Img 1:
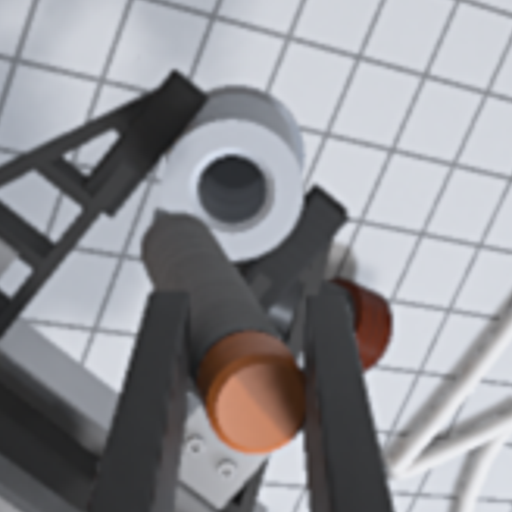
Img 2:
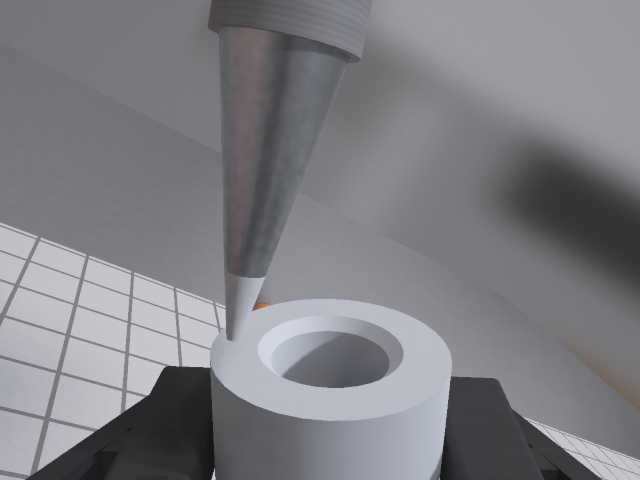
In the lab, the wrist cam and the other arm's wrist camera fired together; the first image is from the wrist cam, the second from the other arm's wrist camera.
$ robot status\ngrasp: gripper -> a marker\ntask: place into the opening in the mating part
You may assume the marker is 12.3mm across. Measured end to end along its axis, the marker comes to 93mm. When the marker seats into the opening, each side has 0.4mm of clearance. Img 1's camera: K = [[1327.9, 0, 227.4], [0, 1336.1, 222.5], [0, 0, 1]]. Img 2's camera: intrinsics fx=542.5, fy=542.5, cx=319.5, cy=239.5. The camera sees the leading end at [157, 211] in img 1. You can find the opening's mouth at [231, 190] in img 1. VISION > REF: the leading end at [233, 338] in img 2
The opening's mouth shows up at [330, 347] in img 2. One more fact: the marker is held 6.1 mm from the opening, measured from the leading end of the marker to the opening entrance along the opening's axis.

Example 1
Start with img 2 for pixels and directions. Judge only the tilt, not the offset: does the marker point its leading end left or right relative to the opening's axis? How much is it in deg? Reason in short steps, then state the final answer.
Leading end at [233, 338]
20 mm back along its center line: [273, 113]
If it were straight, that would be at [226, 109]
The difference has a component of 44.9 px right
At about 12.53 px/mm, that's 44.9 / 12.53 = 3.6 mm
Its rear end leans asin(3.6 / 20) = 10° that way, so its leading end points left
So: 10 degrees left

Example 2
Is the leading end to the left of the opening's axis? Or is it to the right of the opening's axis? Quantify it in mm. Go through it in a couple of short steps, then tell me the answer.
Leading end at [233, 338], opening at [330, 347]
Gap along the axis ≈ 6.1 mm
Pushed straight in, it lands at [235, 397]
Its miss has a component of 94.7 px left
Scale that way ≈ 9.84 px/mm
Offset = 94.7 / 9.84 = 9.6 mm
So: 9.6 mm left

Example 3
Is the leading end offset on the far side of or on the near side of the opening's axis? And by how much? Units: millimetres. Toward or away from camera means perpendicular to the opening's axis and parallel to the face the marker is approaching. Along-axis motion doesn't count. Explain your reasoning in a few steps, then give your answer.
Leading end at [233, 338], opening at [330, 347]
Gap along the axis ≈ 6.1 mm
Pushed straight in, it lands at [235, 397]
Its miss has a component of 49.4 px to the near side
Scale that way ≈ 5.23 px/mm
Offset = 49.4 / 5.23 = 9.4 mm
So: 9.4 mm to the near side

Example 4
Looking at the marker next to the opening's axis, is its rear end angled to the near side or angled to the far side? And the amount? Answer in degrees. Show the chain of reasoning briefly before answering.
If it were straight, the marker would be seen about 62° from end-on
It's seen about 67° from end-on
Its rear end leans 67 - 62 = 5° to the far side, so its leading end points to the near side
So: 5 degrees to the far side
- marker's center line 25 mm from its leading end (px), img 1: [177, 248]
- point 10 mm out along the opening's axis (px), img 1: [230, 202]
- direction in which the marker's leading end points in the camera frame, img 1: [-0.18, -0.25, 0.95]
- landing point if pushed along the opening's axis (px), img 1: [160, 203]

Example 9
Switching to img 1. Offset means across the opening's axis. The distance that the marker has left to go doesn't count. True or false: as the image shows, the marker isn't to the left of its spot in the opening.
False

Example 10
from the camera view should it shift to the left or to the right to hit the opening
to the right
